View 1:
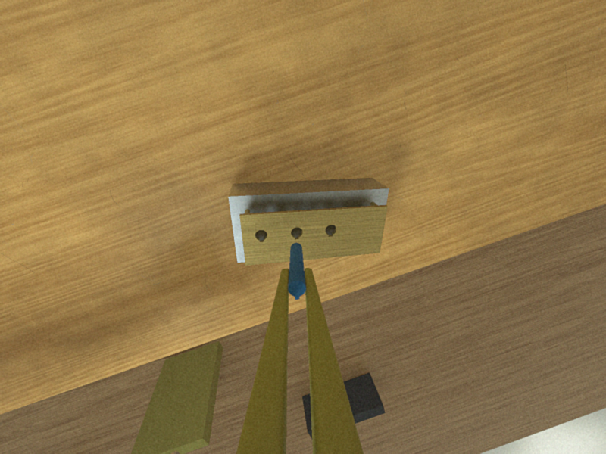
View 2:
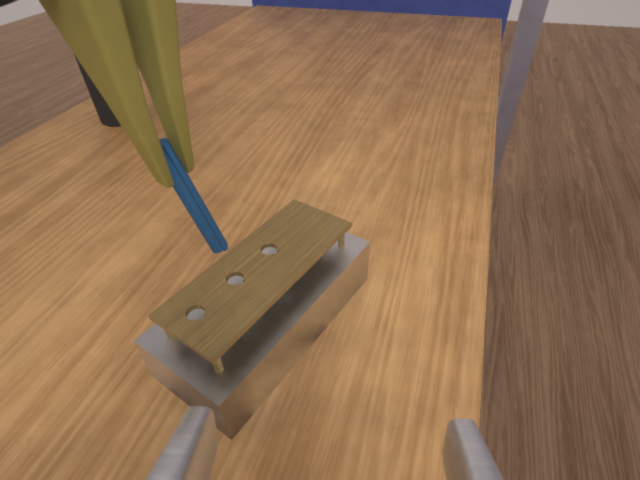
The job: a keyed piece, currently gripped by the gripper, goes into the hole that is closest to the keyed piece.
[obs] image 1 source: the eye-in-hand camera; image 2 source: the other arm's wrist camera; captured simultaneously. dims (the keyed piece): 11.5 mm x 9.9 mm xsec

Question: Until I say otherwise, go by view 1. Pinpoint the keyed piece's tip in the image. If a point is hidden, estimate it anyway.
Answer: (296, 248)
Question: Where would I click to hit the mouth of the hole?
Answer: (296, 232)
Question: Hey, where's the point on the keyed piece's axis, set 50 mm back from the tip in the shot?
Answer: (296, 274)
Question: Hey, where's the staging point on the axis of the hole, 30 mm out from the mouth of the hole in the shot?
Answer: (301, 249)
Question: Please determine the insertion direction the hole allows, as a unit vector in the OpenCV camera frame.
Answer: [-0.16, -0.43, 0.89]
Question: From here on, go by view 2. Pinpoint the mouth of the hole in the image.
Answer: (234, 278)
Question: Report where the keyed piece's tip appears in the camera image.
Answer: (219, 247)
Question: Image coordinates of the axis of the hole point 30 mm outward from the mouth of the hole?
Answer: (226, 242)
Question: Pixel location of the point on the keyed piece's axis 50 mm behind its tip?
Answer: (177, 176)
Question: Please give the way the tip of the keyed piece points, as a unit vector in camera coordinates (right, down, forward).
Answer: [0.29, 0.74, 0.61]
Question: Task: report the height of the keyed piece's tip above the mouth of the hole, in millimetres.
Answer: 29.3 mm
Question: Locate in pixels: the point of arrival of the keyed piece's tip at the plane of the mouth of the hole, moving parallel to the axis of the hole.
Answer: (228, 281)
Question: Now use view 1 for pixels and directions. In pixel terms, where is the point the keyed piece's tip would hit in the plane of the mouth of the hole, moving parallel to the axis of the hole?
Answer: (292, 231)
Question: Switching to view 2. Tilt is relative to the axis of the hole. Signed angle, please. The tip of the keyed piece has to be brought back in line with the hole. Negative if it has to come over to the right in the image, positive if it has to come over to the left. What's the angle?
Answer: 14°
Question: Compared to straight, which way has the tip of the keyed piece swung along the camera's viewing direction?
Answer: Toward the camera
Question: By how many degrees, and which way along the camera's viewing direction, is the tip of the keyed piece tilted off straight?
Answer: 6° toward the camera
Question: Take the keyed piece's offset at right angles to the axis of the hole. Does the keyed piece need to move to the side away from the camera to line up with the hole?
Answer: Yes
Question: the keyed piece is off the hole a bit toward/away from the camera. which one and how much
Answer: toward, 1.8 mm
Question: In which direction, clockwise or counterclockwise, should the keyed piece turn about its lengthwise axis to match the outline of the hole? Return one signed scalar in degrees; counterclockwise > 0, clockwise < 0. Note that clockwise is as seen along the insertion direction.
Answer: 1
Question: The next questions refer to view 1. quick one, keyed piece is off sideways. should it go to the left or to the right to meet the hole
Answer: to the right
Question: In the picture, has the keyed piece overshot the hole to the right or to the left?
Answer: It has overshot to the left.
